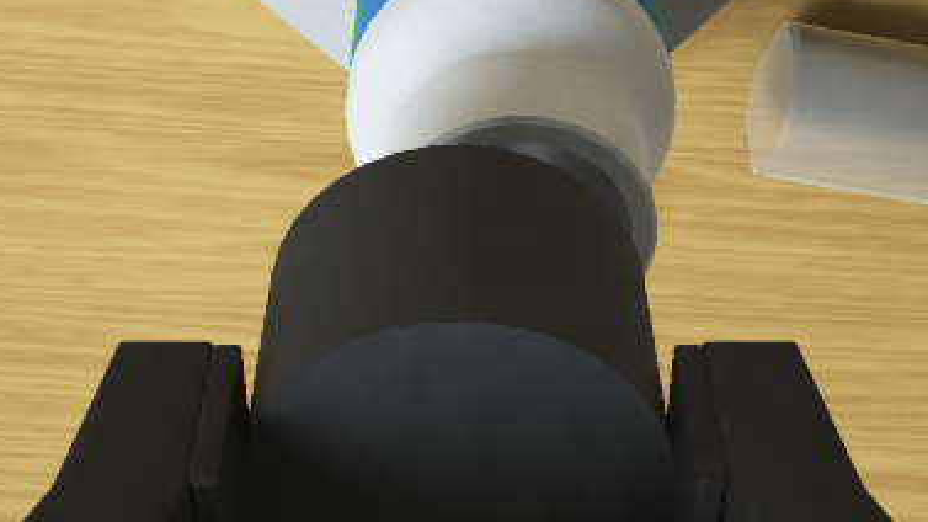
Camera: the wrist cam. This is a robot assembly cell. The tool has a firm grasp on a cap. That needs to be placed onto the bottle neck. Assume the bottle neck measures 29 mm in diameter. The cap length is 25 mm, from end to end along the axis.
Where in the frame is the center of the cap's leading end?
(457,302)

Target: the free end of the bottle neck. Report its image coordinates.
(517,240)

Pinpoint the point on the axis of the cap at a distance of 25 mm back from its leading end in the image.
(457,490)

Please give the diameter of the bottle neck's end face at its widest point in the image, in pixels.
269 px

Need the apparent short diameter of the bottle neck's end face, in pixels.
220 px

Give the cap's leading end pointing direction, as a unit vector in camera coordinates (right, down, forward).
[0.00, -0.60, 0.80]

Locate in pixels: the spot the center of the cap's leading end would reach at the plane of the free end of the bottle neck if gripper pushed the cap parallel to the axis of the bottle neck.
(457,211)

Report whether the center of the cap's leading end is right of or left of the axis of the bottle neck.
left

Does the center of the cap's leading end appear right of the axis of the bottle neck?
no

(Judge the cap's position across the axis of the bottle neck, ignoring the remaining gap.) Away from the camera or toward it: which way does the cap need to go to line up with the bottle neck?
away

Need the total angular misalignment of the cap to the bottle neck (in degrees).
0 degrees

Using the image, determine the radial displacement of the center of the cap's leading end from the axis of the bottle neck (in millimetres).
7 mm
